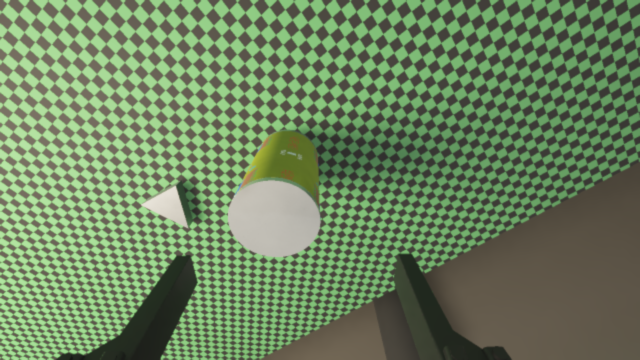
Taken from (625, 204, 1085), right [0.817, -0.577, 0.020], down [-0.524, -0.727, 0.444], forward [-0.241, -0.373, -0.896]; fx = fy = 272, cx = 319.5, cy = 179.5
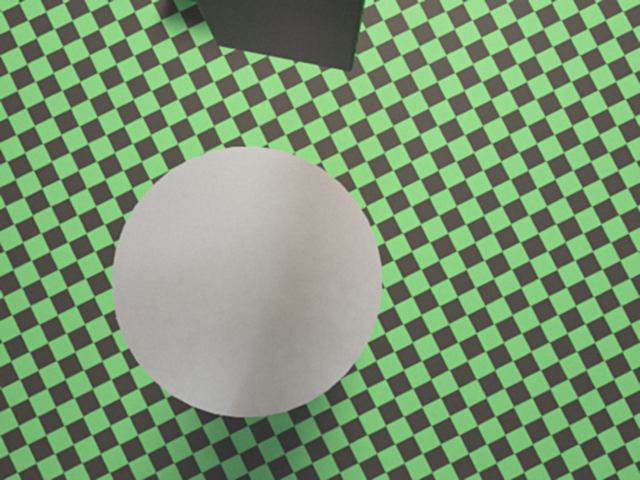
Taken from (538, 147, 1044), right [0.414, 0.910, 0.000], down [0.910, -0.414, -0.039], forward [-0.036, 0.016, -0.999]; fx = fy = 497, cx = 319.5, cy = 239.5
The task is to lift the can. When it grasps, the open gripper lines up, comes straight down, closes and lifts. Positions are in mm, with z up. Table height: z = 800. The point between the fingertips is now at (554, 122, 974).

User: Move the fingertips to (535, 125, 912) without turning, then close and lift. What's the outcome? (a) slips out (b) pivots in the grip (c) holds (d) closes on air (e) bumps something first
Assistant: c

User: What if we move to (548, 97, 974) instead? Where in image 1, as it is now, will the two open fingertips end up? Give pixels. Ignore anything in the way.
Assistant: (220, 300) and (407, 298)

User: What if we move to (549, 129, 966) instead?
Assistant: (184, 256) and (378, 254)

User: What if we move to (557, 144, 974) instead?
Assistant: (166, 241) and (380, 240)

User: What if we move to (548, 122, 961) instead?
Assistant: (196, 257) and (380, 255)

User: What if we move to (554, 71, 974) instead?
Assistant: (258, 320) and (435, 318)

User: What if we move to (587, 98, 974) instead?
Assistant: (271, 270) and (469, 268)

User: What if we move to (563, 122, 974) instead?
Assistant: (206, 262) and (409, 260)

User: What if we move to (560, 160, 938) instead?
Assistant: (178, 181) and (358, 181)
